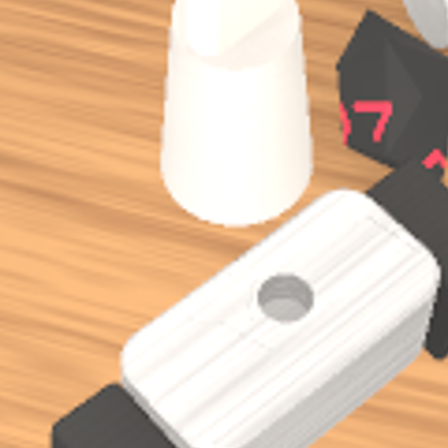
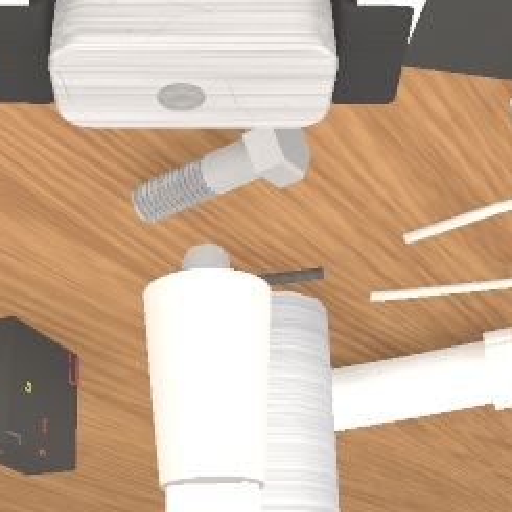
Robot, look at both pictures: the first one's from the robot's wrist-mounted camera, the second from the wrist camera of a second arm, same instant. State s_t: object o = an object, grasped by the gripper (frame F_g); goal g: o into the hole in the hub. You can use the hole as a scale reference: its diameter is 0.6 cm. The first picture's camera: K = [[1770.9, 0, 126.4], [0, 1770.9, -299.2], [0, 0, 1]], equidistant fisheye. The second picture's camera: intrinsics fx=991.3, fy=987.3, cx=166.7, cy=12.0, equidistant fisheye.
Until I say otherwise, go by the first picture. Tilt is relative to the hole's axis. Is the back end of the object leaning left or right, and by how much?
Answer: Left, 1.6°
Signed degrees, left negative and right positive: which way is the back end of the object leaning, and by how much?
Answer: -1.6°
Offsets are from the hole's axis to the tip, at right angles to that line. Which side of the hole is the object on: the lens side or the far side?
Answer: the far side
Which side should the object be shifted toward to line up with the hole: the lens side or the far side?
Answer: the lens side
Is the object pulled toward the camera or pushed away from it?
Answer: pushed
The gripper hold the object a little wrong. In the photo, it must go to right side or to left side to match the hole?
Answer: Right side
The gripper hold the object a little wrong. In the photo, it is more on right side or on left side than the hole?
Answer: Left side
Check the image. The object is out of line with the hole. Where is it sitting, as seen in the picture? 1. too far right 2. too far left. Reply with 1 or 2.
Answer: 2
